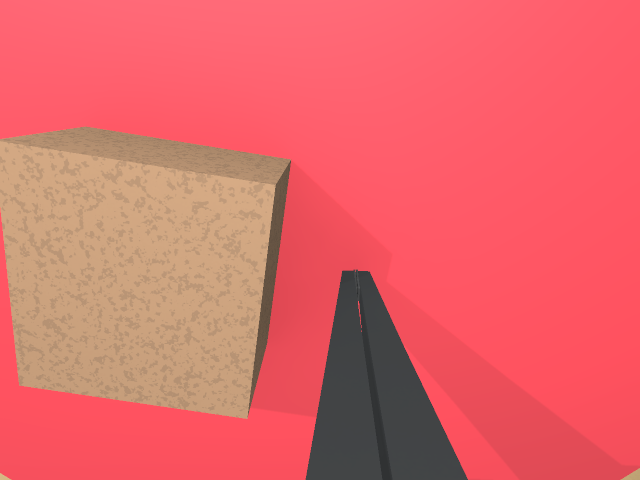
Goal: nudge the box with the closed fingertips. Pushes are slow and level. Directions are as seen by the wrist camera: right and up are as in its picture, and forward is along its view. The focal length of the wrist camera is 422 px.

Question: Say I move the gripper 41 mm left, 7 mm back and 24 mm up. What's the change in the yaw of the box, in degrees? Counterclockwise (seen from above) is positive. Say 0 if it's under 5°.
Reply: 18

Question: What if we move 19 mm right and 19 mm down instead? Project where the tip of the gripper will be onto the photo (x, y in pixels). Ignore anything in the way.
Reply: (404, 326)

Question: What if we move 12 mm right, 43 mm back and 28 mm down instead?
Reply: (410, 388)
